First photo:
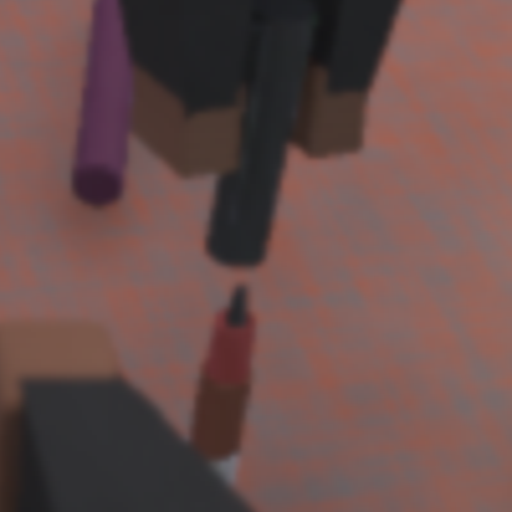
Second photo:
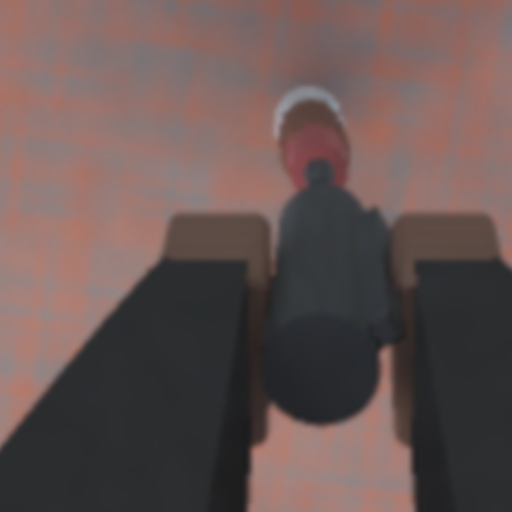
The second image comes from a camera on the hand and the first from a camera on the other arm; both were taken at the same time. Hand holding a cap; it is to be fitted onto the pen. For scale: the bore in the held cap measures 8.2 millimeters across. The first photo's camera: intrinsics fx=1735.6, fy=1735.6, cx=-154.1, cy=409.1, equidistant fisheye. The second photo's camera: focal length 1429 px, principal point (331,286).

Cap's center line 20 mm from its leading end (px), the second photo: (322,280)
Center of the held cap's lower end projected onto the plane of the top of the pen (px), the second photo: (321,216)
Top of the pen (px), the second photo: (321,185)
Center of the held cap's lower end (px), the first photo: (235,251)
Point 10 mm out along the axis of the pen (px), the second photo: (325,206)
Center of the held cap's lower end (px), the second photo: (323,226)
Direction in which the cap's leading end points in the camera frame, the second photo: [0.00, -0.31, 0.95]
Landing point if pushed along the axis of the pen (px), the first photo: (231,273)
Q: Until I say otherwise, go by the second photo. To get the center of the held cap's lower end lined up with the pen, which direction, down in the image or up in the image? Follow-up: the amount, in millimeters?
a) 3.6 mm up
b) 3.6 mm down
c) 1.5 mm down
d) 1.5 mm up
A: a
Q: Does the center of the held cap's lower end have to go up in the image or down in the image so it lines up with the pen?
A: Up
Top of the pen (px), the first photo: (241,287)
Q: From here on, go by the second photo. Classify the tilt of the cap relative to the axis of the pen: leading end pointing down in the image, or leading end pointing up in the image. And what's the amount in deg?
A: 1.5 deg up
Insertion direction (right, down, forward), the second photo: [-0.05, -0.28, 0.96]
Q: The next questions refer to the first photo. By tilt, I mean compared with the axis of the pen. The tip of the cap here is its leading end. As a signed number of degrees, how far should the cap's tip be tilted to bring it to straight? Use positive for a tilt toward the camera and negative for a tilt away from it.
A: -2.8°
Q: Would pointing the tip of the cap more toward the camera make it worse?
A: Yes
